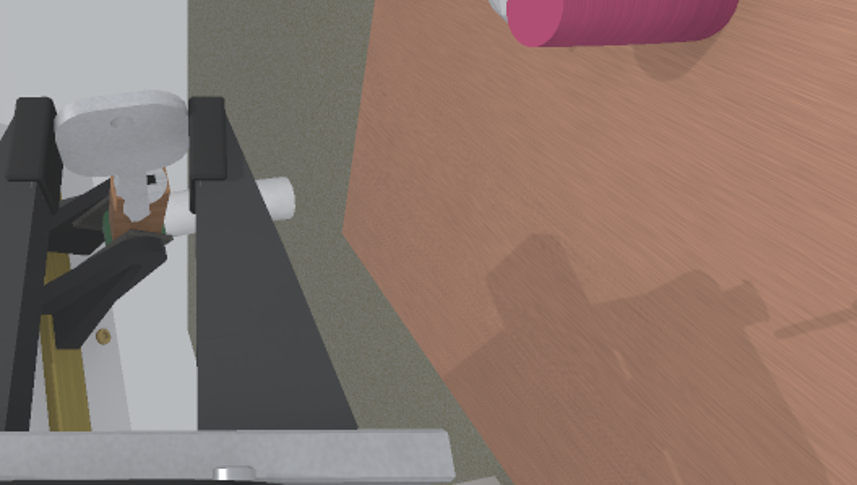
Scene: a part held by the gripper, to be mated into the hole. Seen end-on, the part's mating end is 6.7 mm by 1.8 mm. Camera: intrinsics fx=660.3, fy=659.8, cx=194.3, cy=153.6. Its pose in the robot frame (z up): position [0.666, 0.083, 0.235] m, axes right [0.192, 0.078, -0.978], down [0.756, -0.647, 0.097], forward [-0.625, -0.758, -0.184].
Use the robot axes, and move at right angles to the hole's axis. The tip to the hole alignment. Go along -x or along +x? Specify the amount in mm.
9 mm -x
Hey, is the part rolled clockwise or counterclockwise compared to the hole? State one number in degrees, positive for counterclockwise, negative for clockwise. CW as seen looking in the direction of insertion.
-3
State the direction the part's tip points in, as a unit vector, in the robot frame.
[-0.18, -0.98, -0.09]
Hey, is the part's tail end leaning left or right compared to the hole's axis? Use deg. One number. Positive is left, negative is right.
6
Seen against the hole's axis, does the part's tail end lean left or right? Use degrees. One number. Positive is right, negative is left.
-6
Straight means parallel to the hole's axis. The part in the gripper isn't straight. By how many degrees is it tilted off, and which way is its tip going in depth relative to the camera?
2°, tip away from the camera
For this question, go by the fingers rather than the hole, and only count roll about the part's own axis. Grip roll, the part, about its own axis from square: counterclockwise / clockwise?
counterclockwise
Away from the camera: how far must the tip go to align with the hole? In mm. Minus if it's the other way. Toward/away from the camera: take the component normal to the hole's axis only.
10
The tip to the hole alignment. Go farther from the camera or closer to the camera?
farther
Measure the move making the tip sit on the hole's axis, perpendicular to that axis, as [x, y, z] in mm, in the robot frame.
[-9.3, 1.6, -2.5]
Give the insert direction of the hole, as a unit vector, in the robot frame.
[-0.18, -0.98, 0.02]
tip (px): [135, 217]
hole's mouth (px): [140, 181]
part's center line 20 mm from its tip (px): [129, 178]
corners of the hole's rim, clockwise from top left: [124, 178], [154, 174], [156, 183], [126, 187]
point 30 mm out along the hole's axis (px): [150, 110]
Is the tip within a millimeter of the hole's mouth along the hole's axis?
yes
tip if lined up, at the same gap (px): [140, 180]
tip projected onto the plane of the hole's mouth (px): [135, 218]
